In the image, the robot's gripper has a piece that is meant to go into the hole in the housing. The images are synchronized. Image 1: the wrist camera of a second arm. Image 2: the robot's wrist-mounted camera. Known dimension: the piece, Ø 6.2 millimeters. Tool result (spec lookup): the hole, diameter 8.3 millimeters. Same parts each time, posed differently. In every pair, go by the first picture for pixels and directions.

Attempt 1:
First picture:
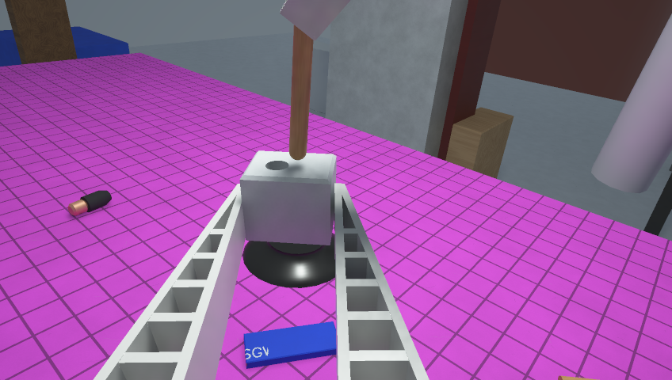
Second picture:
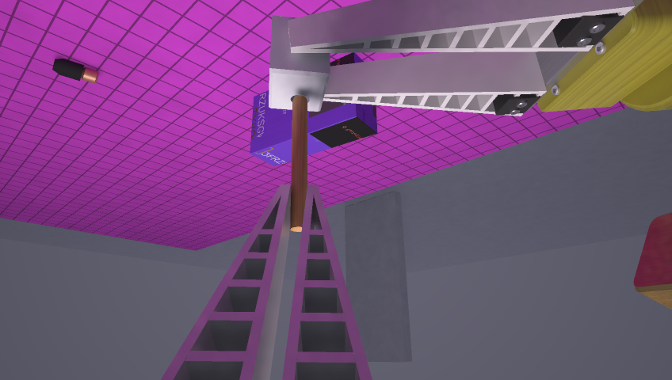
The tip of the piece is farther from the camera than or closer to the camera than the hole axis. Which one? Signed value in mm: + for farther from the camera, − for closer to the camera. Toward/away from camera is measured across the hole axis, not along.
-0.9
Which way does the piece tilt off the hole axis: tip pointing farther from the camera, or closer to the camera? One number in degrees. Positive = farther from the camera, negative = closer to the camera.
1
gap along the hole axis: 2.5 mm

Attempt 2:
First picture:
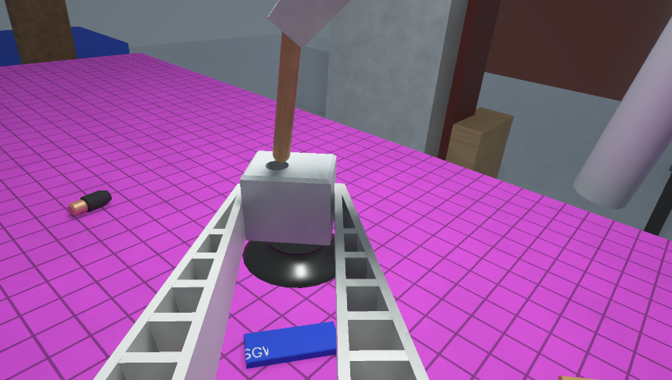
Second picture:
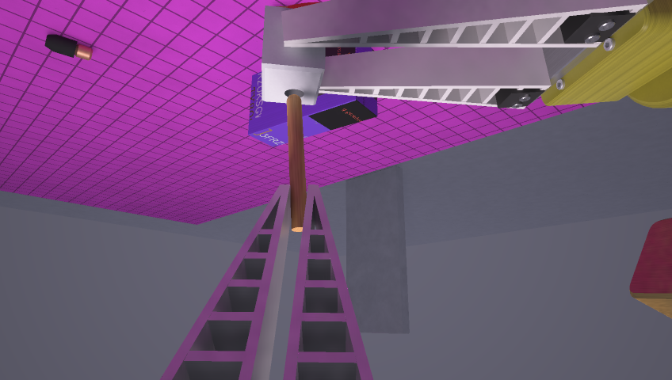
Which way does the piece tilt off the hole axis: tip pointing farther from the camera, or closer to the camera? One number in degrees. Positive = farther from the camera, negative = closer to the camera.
5
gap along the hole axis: 1.6 mm

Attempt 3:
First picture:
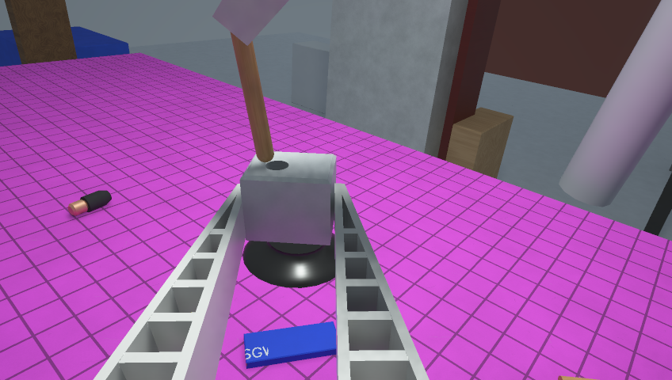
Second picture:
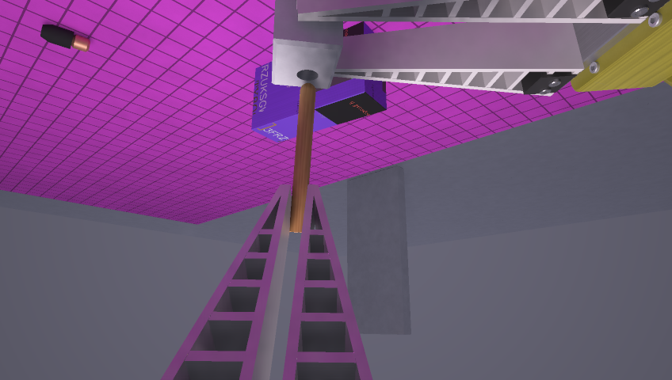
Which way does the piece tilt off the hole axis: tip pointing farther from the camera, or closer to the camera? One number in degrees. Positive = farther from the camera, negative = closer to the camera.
-4
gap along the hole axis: 1.6 mm

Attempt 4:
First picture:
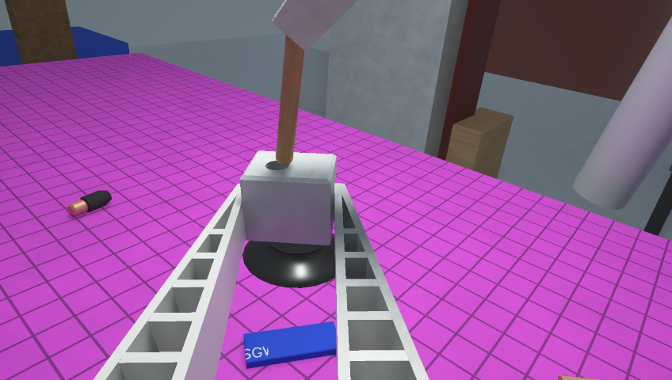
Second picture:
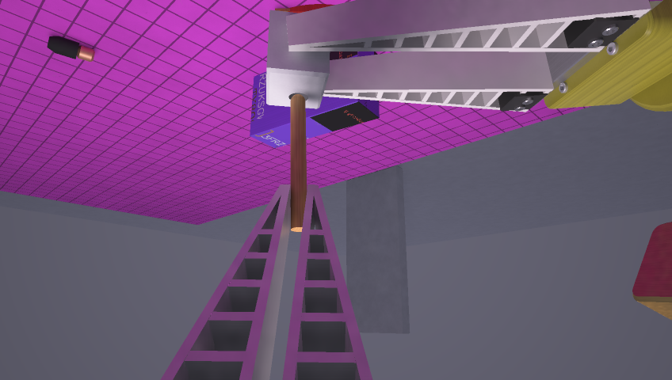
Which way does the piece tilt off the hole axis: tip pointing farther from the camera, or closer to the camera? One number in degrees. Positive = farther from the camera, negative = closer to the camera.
3
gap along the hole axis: 0.2 mm

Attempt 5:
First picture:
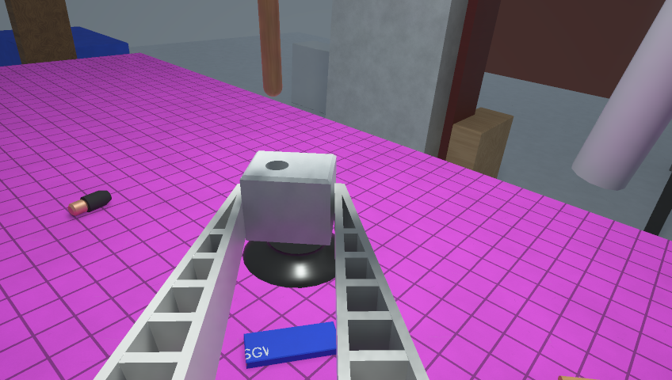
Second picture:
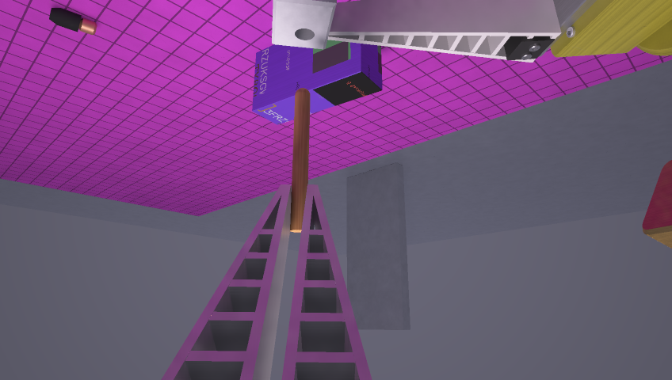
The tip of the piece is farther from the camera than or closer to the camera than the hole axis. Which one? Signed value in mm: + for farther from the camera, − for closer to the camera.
0.0
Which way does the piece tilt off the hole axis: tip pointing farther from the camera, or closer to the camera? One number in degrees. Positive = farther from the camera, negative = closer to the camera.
0
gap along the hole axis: 25.1 mm

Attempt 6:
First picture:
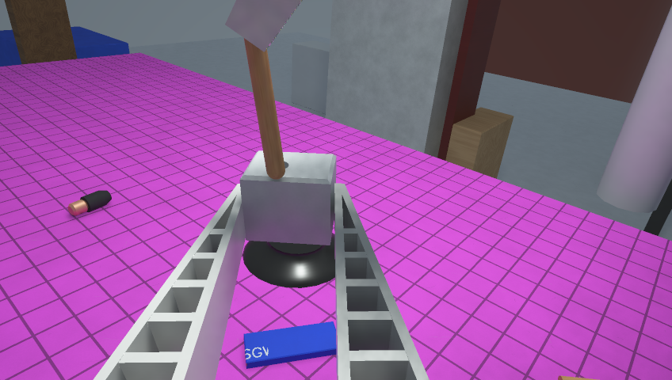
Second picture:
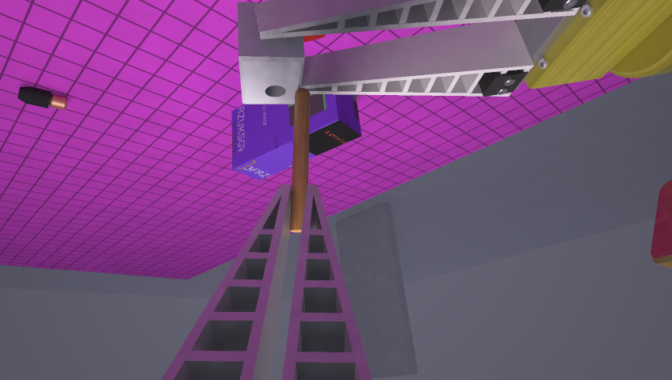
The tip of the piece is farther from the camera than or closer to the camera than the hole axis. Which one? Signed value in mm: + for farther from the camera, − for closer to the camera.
-11.2
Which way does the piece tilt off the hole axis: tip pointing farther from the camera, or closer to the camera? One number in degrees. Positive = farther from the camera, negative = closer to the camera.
-7
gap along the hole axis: 0.2 mm
